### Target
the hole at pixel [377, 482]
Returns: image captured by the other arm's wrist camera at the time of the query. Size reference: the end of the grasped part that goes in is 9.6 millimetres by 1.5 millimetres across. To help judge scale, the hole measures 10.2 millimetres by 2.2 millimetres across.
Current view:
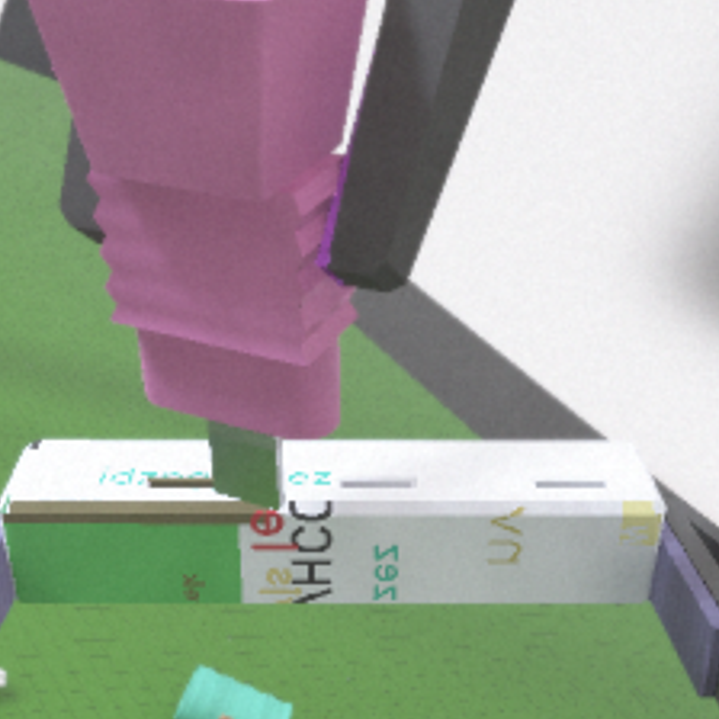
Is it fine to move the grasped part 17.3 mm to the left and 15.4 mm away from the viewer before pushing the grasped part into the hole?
Not yet. That move goes the wrong way. Tilt the grasped part's tail end 5 degrees away from the viewer, pivoting on its tip. Turn it 26 degrees anticlockwise, as seen from its tail end. Shift the grasped part 17.3 mm to the right and 15.4 mm away from the viewer. Then slide it straight in.
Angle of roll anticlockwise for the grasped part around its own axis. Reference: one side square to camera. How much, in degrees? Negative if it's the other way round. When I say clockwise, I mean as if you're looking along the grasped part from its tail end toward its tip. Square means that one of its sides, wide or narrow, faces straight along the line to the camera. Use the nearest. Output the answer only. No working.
-32
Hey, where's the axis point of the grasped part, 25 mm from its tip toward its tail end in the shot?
[234, 321]
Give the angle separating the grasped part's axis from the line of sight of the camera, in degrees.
54
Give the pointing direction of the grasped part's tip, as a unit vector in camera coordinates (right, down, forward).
[0.01, 0.78, 0.63]
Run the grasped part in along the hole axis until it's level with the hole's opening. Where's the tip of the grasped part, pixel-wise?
[251, 543]
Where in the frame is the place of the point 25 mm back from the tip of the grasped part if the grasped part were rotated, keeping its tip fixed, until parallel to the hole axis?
[240, 313]
